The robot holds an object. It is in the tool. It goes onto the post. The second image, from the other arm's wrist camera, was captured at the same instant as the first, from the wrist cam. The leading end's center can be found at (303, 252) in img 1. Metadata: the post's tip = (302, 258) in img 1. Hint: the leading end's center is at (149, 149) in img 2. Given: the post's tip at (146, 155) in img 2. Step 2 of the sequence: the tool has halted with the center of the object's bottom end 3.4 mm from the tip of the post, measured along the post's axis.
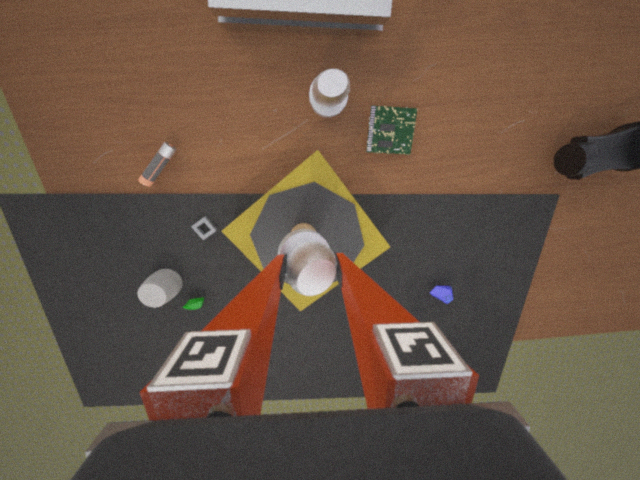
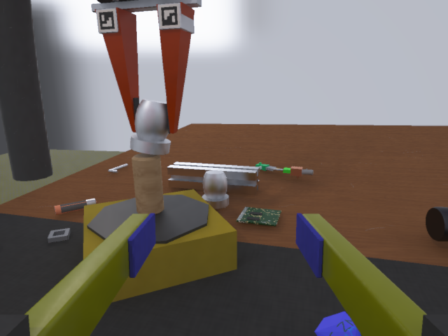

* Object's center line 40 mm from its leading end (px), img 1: (316, 276)
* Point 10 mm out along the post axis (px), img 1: (301, 264)
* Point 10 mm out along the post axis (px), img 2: (145, 143)
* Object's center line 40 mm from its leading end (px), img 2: (156, 102)
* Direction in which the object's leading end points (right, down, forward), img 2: [-0.19, 0.95, 0.23]
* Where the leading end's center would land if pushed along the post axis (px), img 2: (150, 153)
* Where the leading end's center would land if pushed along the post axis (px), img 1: (303, 250)
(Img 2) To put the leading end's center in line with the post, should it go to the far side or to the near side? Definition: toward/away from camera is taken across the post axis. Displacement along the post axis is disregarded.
Near side
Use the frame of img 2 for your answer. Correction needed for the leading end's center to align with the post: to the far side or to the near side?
Near side
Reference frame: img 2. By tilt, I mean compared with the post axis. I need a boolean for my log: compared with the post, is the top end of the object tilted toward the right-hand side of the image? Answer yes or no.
yes
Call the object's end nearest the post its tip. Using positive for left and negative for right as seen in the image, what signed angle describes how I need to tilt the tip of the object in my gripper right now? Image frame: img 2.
-11°
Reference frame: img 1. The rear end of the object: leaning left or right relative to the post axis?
Right
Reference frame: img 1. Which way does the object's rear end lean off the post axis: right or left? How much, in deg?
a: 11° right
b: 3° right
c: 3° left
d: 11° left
a
